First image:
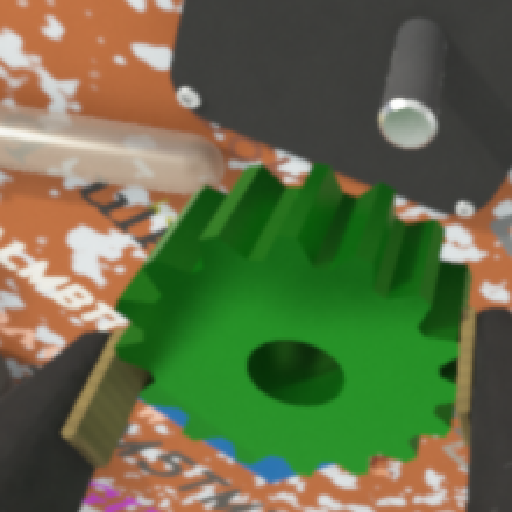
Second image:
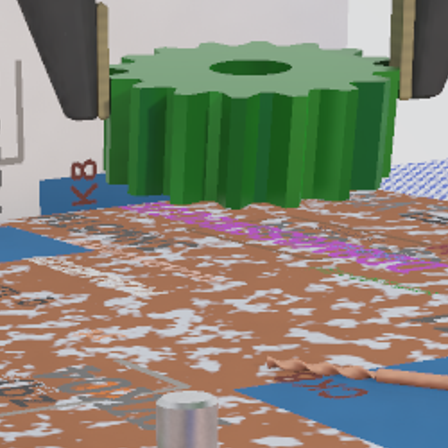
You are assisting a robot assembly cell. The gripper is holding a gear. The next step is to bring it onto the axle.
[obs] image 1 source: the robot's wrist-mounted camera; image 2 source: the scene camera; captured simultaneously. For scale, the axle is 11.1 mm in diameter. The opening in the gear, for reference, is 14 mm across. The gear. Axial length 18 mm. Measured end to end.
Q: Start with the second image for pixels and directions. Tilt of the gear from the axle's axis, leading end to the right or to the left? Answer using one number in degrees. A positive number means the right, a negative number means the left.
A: -2.7

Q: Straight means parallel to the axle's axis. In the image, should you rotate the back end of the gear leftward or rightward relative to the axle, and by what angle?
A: Leftward, 2.7°

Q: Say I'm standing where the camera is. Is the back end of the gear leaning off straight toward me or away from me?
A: Toward

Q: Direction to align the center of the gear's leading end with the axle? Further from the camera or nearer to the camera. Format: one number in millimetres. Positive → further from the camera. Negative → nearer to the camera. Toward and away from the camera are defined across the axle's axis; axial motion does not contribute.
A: -7.5

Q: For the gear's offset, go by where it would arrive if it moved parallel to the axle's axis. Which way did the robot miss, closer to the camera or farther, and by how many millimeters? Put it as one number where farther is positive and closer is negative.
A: +7.5 mm
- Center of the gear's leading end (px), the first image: (325, 295)
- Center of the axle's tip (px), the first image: (407, 127)
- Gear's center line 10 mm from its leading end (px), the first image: (310, 336)
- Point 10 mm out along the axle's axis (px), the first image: (401, 158)
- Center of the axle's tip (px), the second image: (187, 396)
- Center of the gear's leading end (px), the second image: (244, 172)
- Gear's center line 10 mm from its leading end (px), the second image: (247, 115)
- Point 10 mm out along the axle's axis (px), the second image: (187, 342)
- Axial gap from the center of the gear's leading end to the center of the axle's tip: 38.5 mm
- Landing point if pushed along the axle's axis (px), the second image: (241, 385)
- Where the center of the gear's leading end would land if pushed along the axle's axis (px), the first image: (359, 156)
